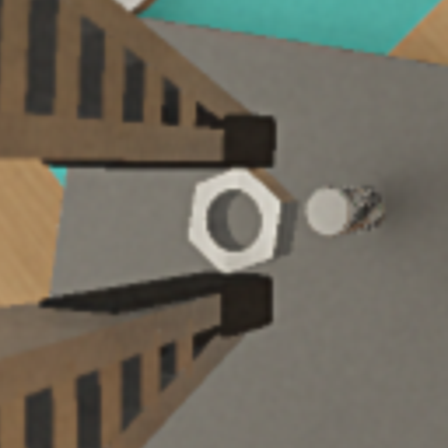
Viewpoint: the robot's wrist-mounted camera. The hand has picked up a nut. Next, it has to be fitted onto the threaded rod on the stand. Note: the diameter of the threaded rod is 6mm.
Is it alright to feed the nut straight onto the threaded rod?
Yes. It's lined up and straight, so slide it straight on.
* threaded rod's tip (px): (327, 212)
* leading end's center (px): (254, 218)
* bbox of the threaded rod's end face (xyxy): [305, 188, 350, 235]
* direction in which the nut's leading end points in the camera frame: [0.23, 0.01, 0.97]
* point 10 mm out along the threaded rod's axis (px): (295, 214)
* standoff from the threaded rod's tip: 21.1 mm
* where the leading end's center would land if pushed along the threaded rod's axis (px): (328, 212)
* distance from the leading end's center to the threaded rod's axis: 0.1 mm
